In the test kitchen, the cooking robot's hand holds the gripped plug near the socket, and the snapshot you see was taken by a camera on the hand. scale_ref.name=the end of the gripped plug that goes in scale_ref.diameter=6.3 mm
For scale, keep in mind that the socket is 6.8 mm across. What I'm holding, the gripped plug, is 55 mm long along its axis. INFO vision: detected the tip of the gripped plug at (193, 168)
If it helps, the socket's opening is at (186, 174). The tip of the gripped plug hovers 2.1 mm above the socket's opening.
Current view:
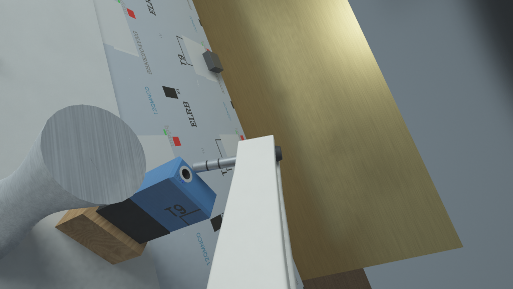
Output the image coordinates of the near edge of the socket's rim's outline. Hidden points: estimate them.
(182, 175)

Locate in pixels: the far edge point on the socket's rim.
(189, 172)

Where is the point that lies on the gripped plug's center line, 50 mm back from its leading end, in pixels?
(273, 154)

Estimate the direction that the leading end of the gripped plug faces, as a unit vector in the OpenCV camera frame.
[-0.97, 0.18, 0.14]

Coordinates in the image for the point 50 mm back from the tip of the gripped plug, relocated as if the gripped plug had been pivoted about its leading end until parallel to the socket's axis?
(263, 136)

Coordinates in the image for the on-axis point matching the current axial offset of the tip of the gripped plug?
(188, 172)

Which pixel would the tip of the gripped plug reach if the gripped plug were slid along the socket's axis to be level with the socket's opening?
(191, 169)

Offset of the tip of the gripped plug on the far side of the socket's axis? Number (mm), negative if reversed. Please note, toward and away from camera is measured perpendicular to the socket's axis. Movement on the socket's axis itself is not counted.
6

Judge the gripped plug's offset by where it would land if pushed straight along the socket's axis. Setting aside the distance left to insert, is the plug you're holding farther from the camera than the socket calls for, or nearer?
Farther

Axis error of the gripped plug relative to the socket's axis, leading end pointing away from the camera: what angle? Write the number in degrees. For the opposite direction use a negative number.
-14

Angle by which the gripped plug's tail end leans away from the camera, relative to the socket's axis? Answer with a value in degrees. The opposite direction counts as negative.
14

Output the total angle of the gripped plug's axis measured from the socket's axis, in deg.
20°
